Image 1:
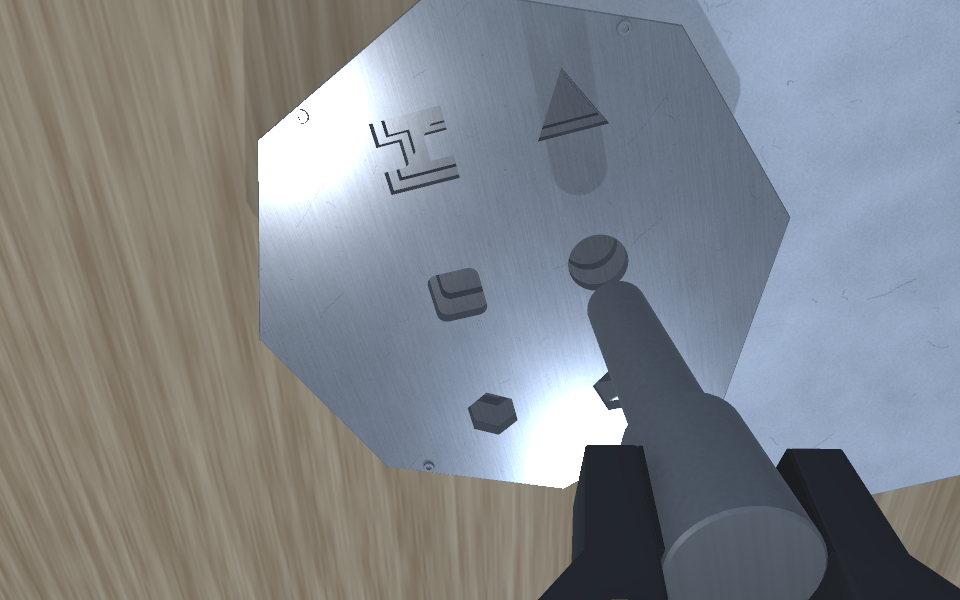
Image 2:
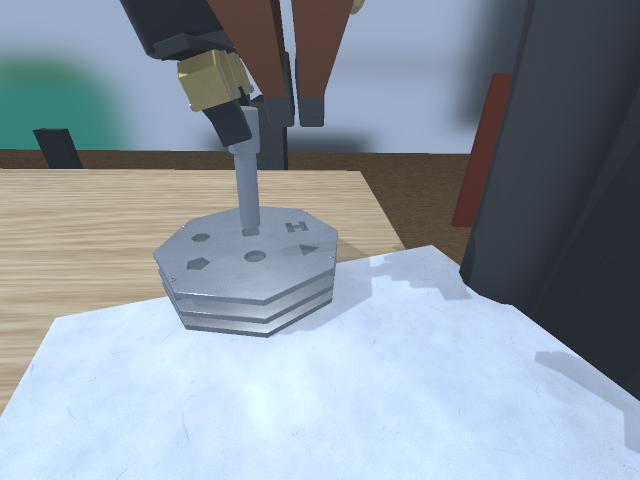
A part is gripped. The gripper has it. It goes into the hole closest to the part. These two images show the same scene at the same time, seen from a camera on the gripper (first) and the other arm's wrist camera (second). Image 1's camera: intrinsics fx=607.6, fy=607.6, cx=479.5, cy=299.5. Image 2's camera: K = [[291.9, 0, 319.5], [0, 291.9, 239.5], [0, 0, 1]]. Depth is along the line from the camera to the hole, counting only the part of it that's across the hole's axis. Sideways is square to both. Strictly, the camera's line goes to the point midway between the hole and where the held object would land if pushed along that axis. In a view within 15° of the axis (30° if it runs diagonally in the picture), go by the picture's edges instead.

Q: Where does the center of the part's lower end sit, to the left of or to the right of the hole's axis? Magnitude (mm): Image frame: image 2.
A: 1.0 mm left
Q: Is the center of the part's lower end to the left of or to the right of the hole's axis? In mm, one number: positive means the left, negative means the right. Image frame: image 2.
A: +1.0
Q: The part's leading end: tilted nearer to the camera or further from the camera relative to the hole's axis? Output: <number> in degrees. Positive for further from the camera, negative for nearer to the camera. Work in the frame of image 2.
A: +1
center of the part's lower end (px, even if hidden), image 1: (615, 306)
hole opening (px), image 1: (598, 263)
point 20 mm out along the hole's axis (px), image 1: (609, 288)
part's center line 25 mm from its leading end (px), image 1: (636, 349)
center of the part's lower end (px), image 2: (250, 225)
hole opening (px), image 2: (255, 256)
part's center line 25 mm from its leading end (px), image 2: (248, 197)
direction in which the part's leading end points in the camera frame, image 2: [-0.05, 0.86, 0.51]
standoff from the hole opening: 30.6 mm
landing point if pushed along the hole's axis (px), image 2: (254, 256)
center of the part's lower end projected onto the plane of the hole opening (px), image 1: (597, 266)
